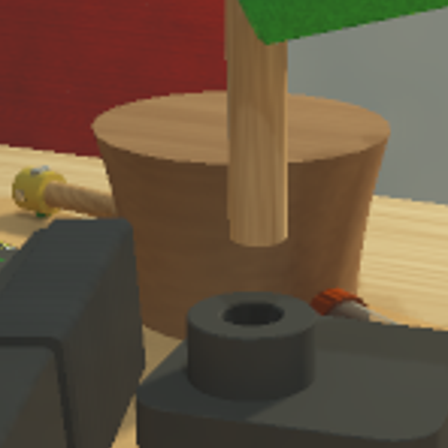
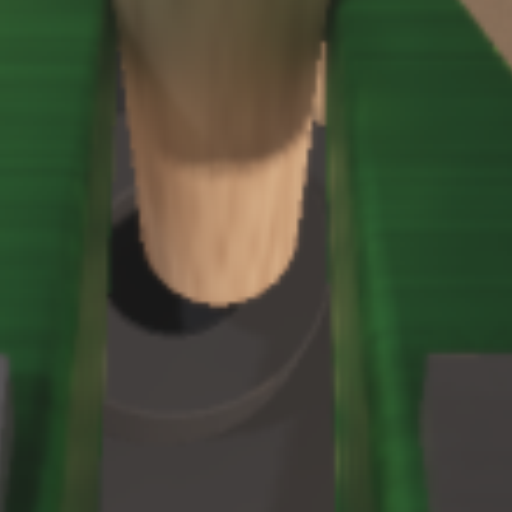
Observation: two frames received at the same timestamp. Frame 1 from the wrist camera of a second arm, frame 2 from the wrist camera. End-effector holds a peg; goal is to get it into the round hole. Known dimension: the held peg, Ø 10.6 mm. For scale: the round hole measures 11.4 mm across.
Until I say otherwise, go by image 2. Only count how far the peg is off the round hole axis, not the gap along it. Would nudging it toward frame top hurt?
No
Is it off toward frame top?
No
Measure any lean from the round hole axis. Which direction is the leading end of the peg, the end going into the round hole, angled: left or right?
right
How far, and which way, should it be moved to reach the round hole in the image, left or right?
2 mm left
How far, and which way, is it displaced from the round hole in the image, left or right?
2 mm right
